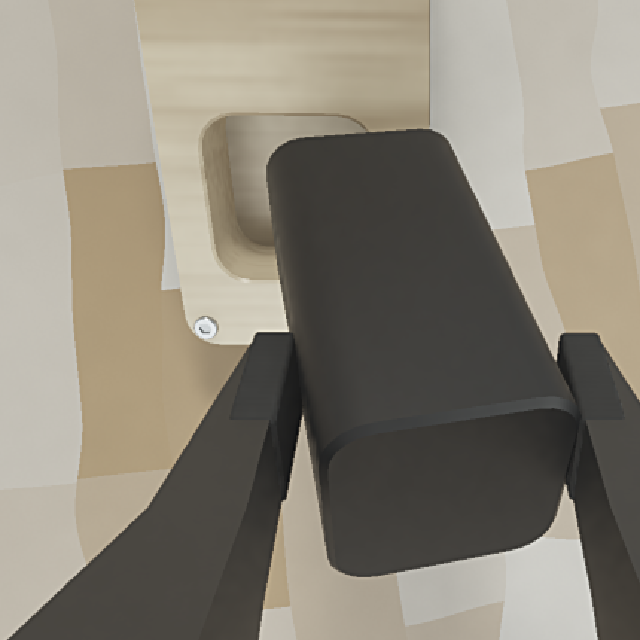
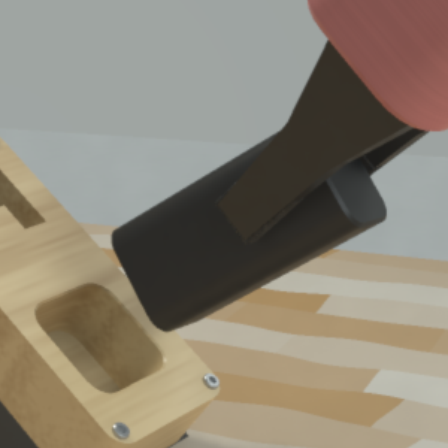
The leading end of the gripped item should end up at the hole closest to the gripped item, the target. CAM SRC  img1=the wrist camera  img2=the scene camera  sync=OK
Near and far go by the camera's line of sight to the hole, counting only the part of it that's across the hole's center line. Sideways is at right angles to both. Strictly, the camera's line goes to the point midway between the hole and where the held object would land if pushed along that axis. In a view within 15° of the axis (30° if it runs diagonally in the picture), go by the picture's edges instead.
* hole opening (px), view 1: (291, 202)
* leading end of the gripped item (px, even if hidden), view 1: (362, 213)
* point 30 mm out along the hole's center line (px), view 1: (272, 241)
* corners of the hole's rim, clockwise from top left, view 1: (196, 115), (372, 117), (377, 281), (218, 280)
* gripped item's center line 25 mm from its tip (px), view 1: (383, 281)
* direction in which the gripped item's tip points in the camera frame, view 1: [-0.25, -0.72, 0.65]
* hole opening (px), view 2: (101, 336)
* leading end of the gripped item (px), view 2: (154, 277)
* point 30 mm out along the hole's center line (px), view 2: (141, 282)
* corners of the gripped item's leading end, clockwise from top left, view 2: (105, 235), (153, 225), (201, 317), (156, 333)
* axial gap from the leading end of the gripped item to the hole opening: 21.3 mm
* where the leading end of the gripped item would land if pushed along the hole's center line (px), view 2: (126, 314)
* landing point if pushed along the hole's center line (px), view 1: (368, 188)
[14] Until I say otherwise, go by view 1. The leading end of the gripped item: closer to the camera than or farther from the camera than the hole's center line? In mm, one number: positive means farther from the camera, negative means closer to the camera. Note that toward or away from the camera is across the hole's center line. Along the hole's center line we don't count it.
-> -11.1
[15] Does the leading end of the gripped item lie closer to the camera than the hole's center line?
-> yes
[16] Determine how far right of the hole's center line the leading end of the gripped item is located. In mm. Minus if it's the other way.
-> +16.6
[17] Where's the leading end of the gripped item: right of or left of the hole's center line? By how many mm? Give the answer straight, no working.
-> 16.6 mm right
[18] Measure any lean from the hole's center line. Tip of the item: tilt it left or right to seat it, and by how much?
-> Right by 19°
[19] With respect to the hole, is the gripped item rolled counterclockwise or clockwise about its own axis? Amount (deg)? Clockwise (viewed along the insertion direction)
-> 0°
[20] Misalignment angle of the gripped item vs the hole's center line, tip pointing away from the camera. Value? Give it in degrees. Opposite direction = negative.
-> -11
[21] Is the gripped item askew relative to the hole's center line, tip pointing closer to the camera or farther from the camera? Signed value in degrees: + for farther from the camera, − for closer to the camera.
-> -11
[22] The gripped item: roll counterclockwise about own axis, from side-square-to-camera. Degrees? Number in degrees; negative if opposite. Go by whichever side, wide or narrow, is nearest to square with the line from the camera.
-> -13
